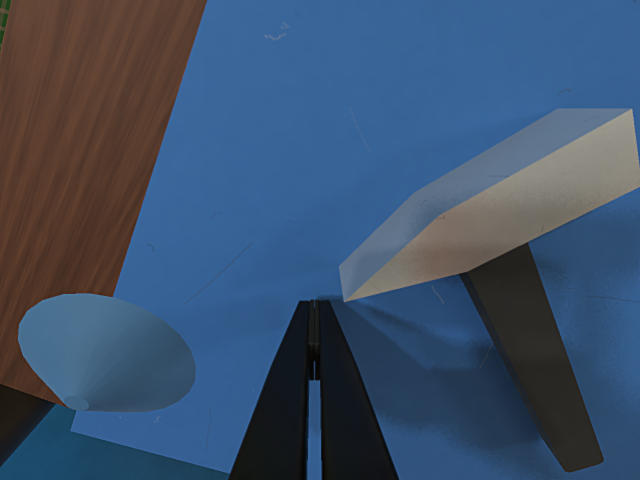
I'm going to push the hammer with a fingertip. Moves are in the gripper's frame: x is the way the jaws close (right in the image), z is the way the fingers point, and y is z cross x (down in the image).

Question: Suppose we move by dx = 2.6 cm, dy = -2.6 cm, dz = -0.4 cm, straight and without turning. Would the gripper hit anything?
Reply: Yes

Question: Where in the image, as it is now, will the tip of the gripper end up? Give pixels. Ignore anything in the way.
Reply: (388, 264)

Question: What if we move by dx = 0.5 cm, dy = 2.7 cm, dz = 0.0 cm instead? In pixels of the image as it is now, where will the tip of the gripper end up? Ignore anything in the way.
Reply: (325, 363)

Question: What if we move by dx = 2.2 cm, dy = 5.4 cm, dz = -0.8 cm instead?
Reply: (362, 418)

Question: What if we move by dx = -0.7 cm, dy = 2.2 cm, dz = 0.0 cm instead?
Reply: (298, 356)
